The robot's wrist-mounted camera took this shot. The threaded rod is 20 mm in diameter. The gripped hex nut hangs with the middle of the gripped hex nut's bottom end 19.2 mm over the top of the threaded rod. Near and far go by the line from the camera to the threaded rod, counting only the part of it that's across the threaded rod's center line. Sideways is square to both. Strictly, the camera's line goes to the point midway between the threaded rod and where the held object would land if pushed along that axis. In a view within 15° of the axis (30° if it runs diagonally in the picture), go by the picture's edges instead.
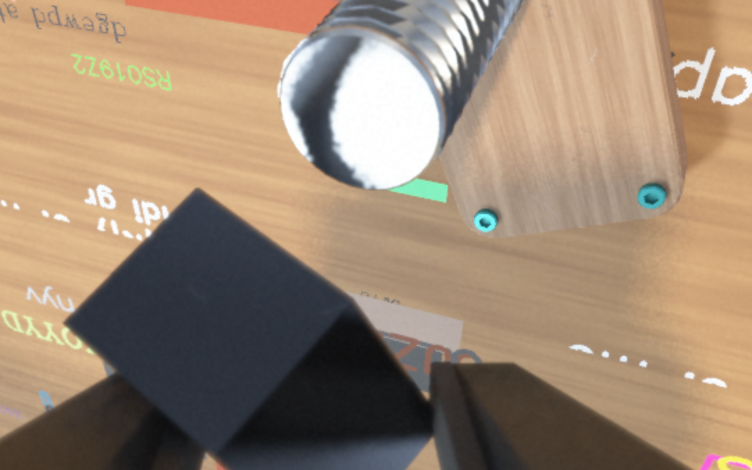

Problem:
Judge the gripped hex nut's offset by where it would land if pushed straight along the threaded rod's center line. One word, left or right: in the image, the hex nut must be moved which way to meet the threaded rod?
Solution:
left

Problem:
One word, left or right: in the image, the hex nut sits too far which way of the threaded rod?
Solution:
right

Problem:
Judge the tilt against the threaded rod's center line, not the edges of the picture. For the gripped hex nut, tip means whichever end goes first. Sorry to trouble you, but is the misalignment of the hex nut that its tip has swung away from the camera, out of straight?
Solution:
No

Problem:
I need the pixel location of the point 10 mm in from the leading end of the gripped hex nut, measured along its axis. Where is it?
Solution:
[238, 386]

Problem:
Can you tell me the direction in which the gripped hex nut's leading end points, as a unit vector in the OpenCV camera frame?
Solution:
[0.65, -0.73, 0.21]

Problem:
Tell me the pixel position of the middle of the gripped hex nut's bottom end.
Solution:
[303, 315]

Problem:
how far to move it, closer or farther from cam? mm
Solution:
closer, 10.4 mm

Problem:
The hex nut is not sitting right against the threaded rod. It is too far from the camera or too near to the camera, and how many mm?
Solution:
Too far from the camera, by 10.4 mm.

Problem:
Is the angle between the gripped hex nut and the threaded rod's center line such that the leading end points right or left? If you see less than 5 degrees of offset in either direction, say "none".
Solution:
right

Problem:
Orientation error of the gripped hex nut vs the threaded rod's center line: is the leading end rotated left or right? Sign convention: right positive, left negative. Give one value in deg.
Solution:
+9

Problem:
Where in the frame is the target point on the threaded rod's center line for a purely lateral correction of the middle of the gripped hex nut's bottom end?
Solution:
[286, 216]

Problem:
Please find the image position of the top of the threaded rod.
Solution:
[357, 117]

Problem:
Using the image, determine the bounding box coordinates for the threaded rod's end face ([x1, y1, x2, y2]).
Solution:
[282, 36, 437, 189]

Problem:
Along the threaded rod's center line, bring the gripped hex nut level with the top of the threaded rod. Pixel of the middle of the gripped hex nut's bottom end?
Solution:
[365, 212]
